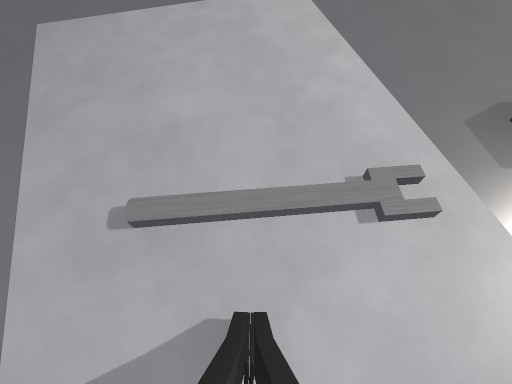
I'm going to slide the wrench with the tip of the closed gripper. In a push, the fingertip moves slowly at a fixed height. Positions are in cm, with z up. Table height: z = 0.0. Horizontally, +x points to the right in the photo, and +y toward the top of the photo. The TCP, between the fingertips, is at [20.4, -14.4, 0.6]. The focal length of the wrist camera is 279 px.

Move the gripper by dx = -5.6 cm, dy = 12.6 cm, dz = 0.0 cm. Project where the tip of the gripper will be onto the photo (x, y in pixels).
[181, 150]

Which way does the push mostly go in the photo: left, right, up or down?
up

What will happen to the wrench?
It slides, and turns clockwise by about 25° (seen from above).
